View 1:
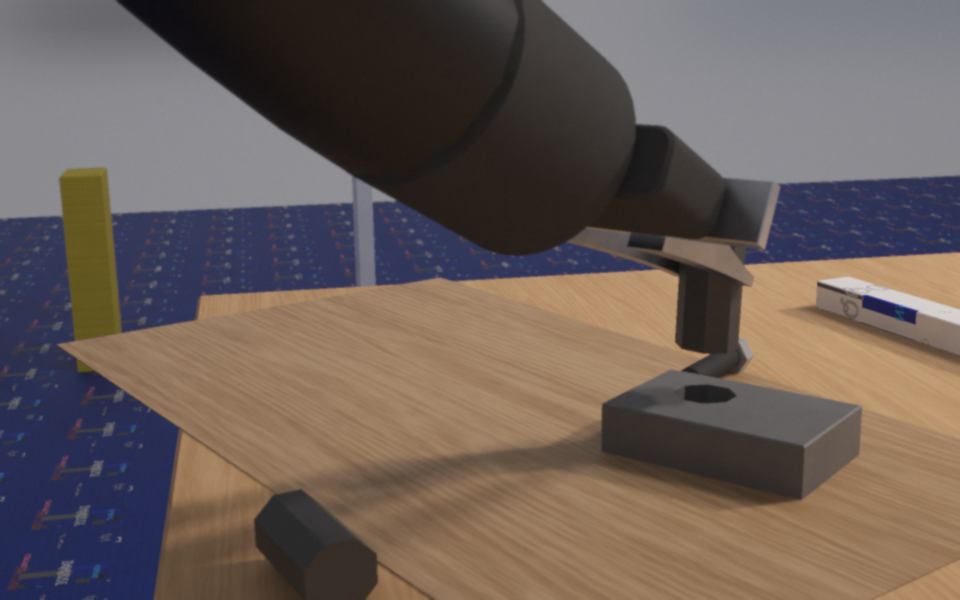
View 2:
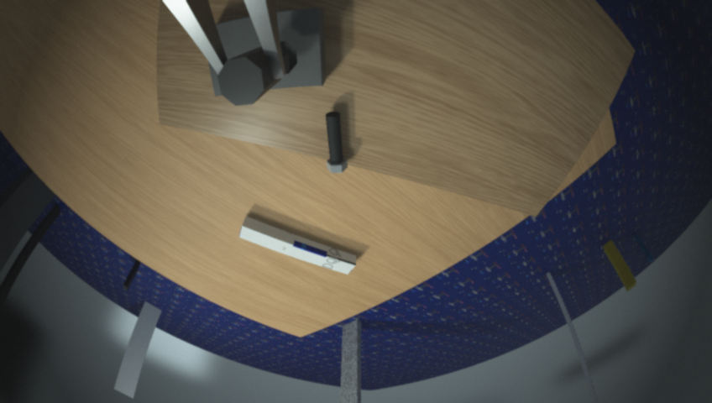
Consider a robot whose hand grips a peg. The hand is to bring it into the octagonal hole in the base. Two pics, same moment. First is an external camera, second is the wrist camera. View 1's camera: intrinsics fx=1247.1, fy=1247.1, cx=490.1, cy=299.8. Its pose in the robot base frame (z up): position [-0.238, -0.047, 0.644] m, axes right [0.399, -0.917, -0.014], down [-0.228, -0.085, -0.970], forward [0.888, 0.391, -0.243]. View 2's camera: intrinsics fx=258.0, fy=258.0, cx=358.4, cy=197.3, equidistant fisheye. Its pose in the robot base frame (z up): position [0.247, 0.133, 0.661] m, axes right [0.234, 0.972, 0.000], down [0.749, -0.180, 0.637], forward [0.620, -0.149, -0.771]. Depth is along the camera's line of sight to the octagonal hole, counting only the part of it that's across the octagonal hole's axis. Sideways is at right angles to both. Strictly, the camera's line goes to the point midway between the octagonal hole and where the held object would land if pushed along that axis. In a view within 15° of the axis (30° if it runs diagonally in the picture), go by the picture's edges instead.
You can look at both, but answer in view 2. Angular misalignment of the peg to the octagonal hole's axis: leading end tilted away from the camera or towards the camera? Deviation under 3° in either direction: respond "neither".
neither

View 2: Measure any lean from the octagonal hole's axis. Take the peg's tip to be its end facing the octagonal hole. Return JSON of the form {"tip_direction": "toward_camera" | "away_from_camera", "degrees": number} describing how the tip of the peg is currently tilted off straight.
{"tip_direction": "toward_camera", "degrees": 2}
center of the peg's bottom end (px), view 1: [706, 345]
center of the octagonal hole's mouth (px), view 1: [705, 393]
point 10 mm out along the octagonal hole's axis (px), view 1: [705, 371]
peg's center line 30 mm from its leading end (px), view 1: [710, 275]
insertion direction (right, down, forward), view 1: [0.01, 0.97, 0.24]
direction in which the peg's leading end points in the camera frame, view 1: [-0.02, 0.97, 0.26]
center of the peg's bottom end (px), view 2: [270, 63]
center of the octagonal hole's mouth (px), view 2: [280, 58]
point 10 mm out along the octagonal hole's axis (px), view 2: [276, 60]
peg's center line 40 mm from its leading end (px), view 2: [244, 79]
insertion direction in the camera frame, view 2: [0.00, -0.64, 0.77]
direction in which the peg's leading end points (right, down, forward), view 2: [0.04, -0.64, 0.76]
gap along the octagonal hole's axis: 21.5 mm
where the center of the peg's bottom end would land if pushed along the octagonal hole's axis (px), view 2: [280, 57]
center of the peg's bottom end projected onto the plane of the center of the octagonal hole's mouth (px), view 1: [704, 393]

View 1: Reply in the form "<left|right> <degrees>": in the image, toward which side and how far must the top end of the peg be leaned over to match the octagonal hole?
left 2

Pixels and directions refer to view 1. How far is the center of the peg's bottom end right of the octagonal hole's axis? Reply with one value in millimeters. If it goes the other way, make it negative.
-0.1

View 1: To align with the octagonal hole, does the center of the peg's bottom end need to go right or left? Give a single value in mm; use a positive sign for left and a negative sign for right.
-0.1
